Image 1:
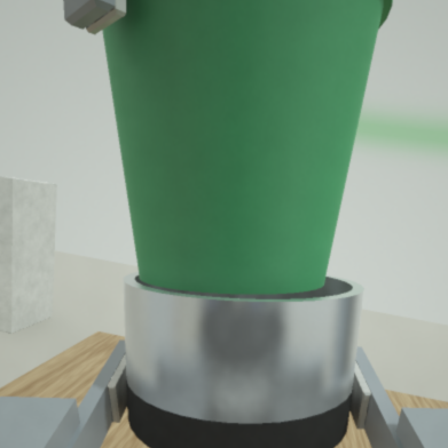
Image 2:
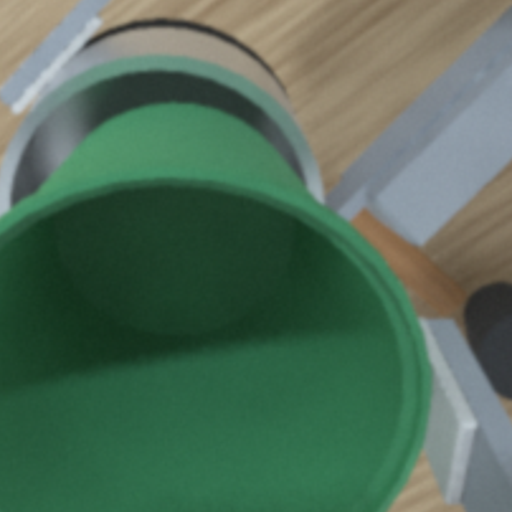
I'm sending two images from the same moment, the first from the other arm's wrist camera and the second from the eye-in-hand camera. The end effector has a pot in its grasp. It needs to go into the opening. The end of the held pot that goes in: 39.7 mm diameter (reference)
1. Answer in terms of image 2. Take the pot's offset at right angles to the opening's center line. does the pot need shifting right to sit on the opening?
no

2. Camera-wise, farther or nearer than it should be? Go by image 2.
Farther

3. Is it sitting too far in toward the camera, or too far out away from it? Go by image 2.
Too far out away from it

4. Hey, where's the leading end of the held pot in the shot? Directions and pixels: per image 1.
[232, 278]

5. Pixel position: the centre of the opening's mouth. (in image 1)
[244, 279]

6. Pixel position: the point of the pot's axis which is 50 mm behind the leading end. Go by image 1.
[240, 15]

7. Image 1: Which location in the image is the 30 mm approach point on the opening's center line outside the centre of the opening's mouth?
[250, 133]

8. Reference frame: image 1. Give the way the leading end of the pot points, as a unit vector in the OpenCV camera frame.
[-0.04, 0.97, 0.25]

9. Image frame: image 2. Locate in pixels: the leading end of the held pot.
[174, 227]

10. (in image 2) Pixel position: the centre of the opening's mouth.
[159, 220]

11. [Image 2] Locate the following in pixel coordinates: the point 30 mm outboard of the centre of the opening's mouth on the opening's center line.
[153, 307]

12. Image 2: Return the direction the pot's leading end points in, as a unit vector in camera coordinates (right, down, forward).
[0.02, -0.43, 0.90]

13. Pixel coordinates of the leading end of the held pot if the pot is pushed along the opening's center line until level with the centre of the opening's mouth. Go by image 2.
[174, 226]

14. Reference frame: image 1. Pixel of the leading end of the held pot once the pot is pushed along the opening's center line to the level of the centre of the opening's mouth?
[232, 279]

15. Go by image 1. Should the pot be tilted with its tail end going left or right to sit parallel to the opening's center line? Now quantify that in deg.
0 degrees

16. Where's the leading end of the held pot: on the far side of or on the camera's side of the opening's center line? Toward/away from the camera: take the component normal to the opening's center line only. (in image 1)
Camera's side

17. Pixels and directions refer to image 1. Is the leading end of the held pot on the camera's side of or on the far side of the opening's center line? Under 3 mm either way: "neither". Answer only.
neither
